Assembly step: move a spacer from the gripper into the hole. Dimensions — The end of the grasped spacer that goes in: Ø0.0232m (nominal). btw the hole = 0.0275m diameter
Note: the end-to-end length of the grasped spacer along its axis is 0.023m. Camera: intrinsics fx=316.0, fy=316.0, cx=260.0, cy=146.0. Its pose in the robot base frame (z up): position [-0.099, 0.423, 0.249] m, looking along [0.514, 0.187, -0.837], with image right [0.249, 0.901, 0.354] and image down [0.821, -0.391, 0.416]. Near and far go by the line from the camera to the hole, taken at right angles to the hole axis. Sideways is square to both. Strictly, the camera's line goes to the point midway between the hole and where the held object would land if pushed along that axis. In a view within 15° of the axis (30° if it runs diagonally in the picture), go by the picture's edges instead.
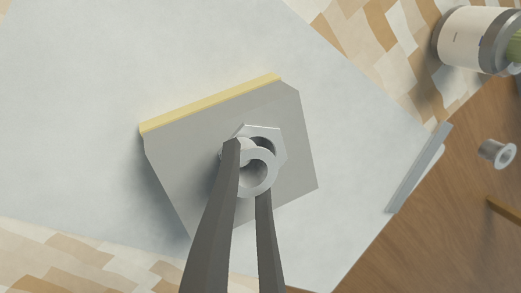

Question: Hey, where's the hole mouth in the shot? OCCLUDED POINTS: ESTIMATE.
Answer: (255, 157)
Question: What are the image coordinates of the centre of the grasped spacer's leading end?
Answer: (239, 154)
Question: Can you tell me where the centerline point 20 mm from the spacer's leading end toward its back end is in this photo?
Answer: (250, 170)
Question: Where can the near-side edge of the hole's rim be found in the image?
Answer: (244, 141)
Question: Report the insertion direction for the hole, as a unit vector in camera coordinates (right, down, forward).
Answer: [-0.35, -0.42, 0.84]
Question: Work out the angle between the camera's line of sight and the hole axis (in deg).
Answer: 34°
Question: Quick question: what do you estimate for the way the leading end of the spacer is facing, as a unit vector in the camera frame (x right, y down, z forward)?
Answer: [-0.36, -0.43, 0.83]
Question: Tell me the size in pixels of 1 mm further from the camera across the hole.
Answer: 1.3
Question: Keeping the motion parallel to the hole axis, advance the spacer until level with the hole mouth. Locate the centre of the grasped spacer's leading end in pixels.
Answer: (238, 153)
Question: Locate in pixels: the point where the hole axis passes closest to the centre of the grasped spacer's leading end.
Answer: (256, 158)
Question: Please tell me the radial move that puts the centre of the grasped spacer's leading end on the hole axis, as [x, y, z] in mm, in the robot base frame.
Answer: [7.6, 9.1, 0.0]
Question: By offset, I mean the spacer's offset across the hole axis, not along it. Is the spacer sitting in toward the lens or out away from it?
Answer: in
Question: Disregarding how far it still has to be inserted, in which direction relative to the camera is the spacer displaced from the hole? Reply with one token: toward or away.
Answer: toward
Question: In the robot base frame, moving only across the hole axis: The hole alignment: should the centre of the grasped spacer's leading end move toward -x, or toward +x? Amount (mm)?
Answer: +x, 7.6 mm
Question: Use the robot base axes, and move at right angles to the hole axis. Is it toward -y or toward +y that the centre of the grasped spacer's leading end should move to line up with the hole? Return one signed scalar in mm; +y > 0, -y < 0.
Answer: 9.1
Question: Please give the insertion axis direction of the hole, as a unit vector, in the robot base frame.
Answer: [0.00, 0.00, -1.00]
